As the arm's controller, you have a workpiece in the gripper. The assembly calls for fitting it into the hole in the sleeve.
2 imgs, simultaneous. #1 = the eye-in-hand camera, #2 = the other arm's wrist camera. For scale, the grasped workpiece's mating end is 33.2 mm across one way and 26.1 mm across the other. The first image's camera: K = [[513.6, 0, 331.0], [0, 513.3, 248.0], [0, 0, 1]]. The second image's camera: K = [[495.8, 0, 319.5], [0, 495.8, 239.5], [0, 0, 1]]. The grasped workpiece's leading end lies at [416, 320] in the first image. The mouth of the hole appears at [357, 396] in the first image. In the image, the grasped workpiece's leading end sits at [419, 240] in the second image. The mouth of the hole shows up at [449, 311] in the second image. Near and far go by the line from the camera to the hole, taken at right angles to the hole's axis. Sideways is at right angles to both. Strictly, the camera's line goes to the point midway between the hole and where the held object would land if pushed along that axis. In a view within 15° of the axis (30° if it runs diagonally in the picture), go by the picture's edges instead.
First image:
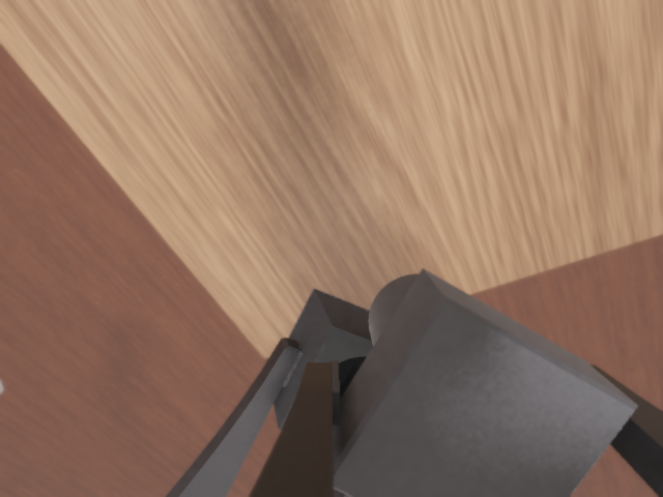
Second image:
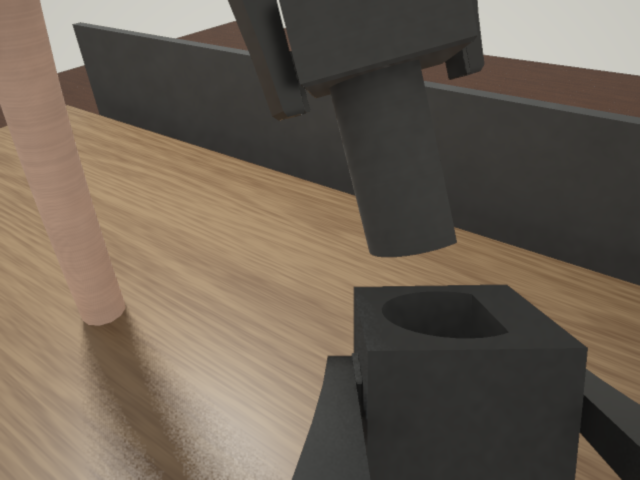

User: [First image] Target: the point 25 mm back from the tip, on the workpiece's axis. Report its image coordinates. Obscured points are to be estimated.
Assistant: [429, 348]
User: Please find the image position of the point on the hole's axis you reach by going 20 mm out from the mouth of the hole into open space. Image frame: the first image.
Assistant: [372, 429]
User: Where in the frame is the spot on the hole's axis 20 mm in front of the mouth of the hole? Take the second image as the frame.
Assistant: [452, 233]
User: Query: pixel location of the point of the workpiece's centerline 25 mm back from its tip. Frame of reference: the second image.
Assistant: [402, 164]
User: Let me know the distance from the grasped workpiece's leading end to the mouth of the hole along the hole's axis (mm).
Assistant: 10
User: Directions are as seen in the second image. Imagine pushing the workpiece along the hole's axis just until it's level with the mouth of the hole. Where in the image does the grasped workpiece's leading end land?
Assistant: [418, 270]
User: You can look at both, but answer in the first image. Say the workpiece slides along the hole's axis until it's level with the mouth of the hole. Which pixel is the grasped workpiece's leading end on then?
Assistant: [405, 308]
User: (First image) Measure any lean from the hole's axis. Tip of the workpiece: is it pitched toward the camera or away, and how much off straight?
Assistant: Away, 11°
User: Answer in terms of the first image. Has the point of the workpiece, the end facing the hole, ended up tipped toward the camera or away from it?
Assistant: Away from it
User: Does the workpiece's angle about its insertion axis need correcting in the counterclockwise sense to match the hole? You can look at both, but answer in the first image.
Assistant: Yes.
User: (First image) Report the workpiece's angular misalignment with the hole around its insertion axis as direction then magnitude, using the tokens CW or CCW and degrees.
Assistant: CW 3
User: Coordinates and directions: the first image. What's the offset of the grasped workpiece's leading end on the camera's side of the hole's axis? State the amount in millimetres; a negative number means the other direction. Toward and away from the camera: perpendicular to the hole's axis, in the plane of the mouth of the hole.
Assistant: 21
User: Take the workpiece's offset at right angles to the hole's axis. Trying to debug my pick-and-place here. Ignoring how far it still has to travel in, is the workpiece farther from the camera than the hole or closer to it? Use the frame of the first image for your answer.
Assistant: Closer
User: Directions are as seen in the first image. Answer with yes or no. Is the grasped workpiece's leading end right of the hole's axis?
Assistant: Yes
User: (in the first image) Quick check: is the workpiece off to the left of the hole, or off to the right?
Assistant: It's off to the right.
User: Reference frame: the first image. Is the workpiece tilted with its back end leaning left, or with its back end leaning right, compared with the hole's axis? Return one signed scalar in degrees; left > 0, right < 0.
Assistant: 7
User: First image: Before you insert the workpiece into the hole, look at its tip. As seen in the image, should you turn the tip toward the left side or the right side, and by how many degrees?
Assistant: The left side, 7 degrees
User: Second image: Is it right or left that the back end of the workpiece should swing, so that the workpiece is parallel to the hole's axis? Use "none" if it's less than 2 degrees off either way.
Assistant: Right
